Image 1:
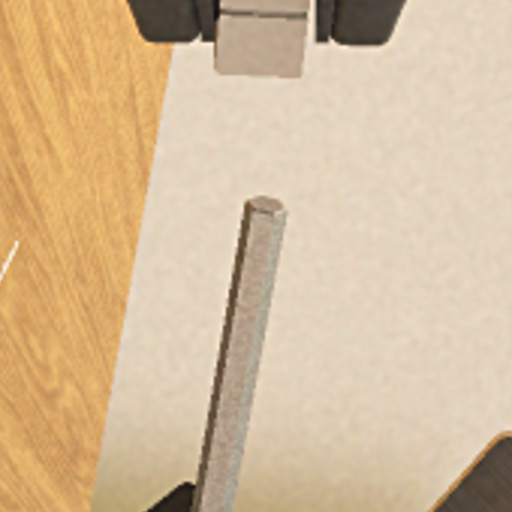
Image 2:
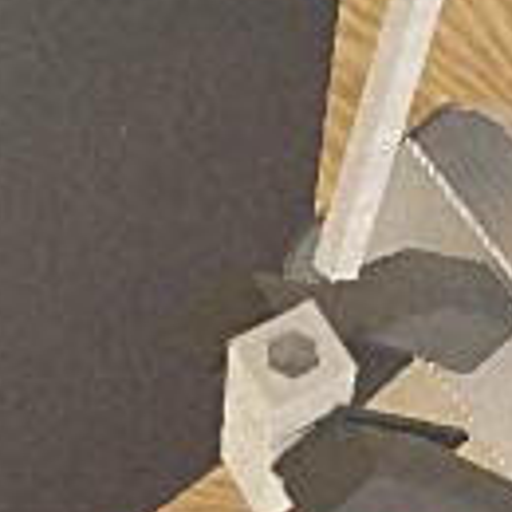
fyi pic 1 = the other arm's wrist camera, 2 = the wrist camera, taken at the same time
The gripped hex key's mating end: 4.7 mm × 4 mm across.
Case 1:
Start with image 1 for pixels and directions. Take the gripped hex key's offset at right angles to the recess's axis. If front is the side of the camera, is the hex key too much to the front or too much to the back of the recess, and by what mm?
Too much to the front, 2 mm.
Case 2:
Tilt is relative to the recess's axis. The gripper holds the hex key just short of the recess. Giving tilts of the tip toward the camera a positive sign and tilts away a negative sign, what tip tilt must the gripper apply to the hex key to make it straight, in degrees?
+13°
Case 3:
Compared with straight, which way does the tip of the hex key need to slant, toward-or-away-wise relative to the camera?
Toward the camera
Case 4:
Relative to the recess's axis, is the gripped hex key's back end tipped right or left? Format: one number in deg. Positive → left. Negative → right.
4
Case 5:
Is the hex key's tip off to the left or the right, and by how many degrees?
The right, 4°
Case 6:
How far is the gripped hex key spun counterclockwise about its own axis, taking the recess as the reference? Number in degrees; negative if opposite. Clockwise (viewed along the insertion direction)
-17
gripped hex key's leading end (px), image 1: [266, 203]
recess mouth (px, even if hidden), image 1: [256, 52]
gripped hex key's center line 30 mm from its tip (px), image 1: [223, 446]
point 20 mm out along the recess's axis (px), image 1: [240, 211]
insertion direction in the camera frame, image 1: [0.09, -0.87, -0.48]
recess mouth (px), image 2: [293, 353]
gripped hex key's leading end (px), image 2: [336, 264]
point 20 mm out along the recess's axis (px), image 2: [307, 236]
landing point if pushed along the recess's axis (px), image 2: [322, 365]
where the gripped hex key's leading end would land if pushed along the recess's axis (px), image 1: [282, 62]
